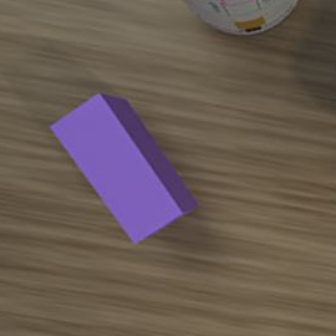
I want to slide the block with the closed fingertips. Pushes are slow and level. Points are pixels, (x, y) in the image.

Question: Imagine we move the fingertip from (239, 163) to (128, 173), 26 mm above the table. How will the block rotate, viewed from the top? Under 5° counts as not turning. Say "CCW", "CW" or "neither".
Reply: CW
